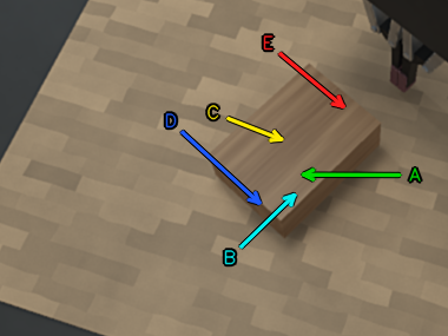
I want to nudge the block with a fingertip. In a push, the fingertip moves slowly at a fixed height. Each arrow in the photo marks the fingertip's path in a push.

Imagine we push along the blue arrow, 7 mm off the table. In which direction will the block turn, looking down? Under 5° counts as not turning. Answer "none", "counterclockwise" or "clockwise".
counterclockwise
